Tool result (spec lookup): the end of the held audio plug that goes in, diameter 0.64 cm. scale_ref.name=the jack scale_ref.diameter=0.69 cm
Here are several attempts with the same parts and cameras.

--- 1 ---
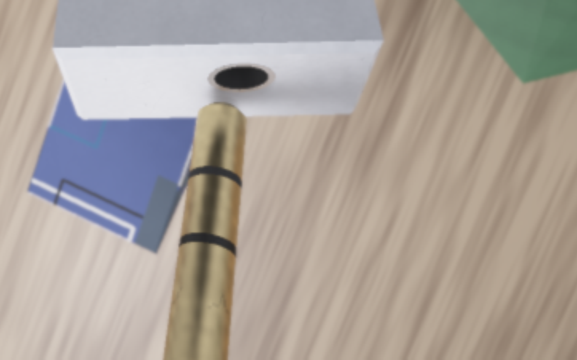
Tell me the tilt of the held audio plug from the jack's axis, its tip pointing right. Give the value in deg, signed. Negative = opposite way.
8
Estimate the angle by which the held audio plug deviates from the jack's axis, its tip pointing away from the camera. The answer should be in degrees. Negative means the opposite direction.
10
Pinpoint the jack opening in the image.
x=241, y=77

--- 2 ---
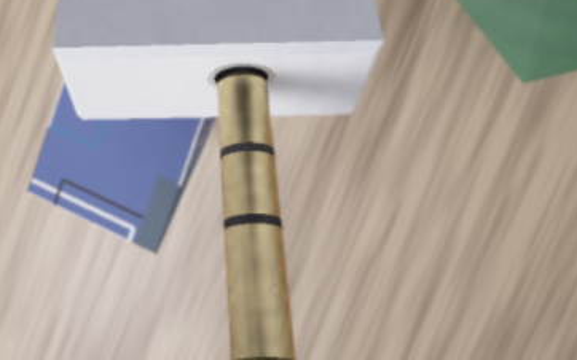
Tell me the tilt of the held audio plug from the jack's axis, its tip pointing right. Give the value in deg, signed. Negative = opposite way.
0
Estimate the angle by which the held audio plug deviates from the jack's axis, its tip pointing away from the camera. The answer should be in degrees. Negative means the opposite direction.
0
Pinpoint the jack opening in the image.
x=241, y=77

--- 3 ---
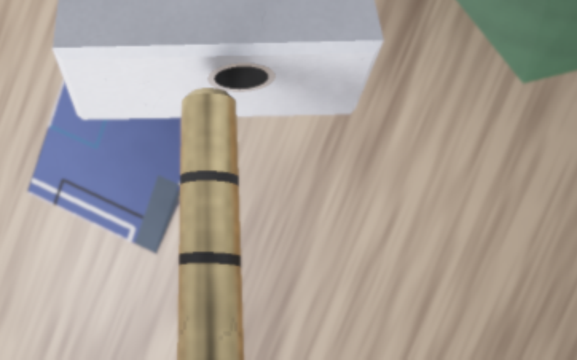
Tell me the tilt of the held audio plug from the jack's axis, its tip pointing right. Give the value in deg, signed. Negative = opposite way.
2
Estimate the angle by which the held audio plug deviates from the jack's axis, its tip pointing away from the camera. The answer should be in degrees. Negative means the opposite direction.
-6
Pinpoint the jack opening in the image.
x=241, y=77

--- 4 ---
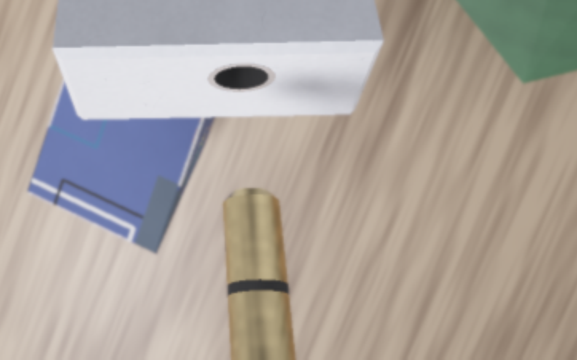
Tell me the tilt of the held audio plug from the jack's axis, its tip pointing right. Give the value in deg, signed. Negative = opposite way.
0
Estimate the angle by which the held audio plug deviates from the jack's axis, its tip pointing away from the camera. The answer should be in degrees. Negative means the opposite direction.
0
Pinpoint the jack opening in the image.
x=241, y=77

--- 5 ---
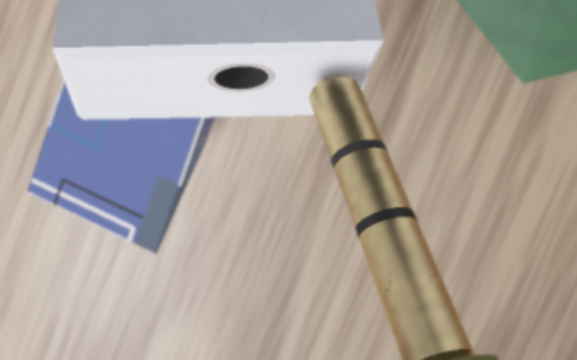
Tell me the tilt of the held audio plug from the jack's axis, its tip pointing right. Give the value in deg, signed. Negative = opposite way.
-11
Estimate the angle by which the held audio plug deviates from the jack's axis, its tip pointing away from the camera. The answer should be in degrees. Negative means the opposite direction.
7
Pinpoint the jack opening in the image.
x=241, y=77

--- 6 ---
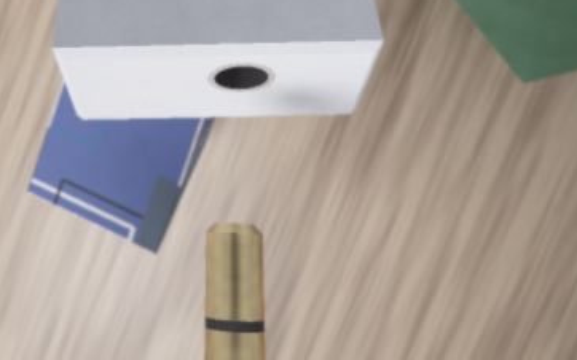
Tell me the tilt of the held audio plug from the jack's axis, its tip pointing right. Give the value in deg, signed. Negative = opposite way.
4
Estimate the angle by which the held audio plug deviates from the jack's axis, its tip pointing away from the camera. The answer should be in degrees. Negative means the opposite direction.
-12
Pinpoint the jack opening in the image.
x=241, y=77

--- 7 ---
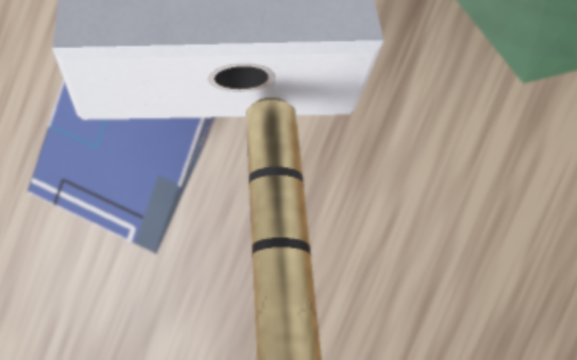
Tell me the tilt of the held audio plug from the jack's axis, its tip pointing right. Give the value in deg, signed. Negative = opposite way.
2
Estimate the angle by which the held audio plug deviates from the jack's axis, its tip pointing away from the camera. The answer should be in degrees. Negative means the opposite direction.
4
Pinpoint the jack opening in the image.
x=241, y=77

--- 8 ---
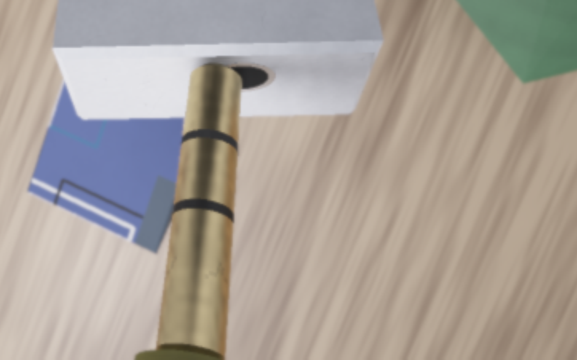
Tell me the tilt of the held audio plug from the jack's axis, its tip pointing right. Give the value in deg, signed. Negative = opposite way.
7
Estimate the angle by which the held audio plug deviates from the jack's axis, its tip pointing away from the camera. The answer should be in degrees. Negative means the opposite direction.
8
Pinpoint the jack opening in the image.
x=241, y=77
